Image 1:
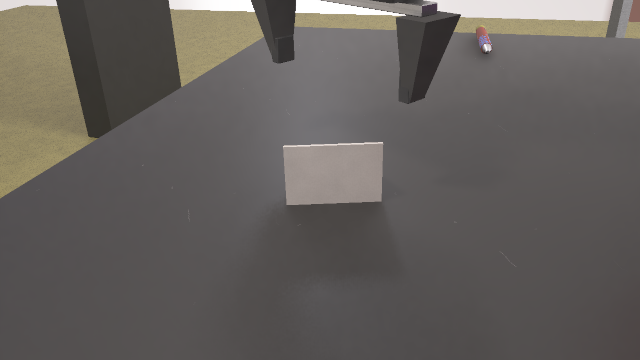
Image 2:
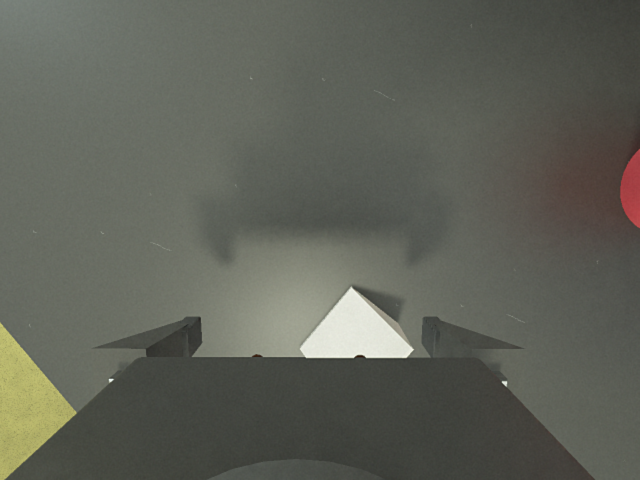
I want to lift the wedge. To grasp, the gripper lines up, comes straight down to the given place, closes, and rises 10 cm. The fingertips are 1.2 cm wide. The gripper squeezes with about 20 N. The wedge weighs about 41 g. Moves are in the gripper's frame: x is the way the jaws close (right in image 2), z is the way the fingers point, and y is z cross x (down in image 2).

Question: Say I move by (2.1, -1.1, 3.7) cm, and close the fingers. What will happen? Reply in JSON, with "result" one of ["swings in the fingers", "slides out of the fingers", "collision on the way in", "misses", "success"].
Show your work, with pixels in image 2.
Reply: Open fingertips: (258, 287) and (438, 287)
Their height above the table: 2.0 cm
Way in: clear.
Between the pads: nothing. They close 1.3 cm to the side of it.
Answer: {"result": "misses"}
